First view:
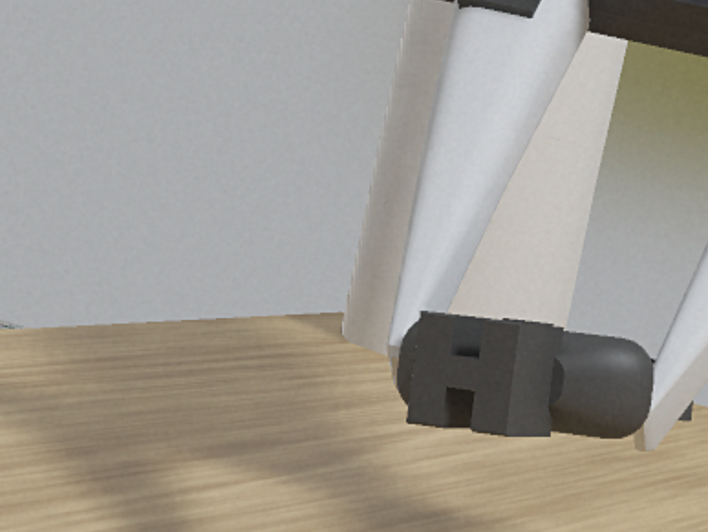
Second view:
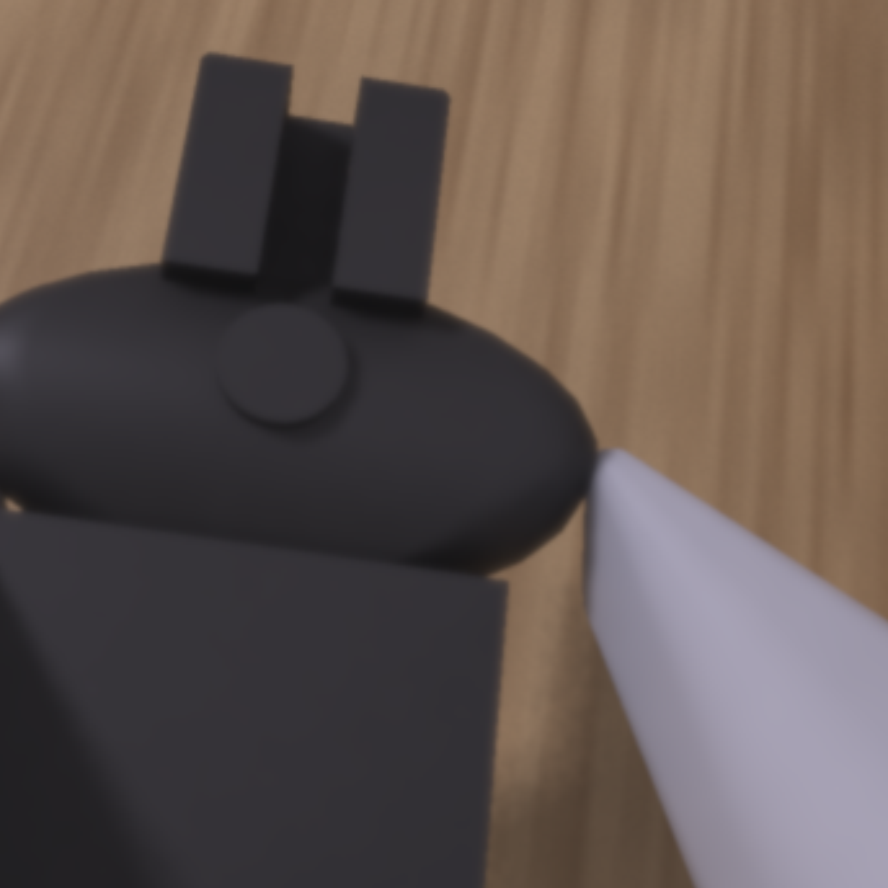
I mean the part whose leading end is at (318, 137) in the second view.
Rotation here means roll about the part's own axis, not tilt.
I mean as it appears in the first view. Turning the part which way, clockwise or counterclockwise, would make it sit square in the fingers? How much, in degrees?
6.4 degrees clockwise
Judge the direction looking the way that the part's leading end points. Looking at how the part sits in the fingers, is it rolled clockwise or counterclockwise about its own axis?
clockwise
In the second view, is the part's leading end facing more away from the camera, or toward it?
away
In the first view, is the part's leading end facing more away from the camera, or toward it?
toward
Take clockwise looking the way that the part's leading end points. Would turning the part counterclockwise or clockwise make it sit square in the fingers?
counterclockwise
